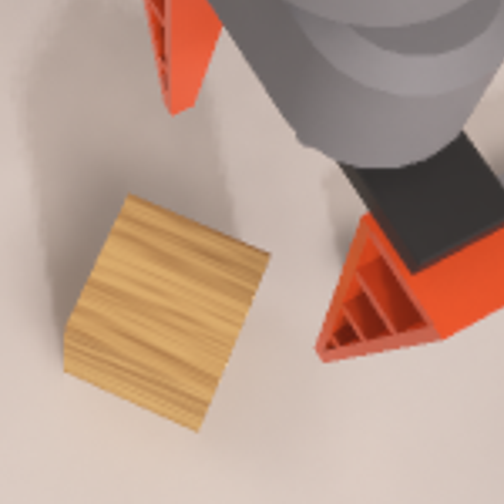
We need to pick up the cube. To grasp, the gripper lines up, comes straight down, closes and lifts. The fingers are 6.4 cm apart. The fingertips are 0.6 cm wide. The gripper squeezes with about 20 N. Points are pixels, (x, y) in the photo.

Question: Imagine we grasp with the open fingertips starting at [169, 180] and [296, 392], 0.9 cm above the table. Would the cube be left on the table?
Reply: Yes.
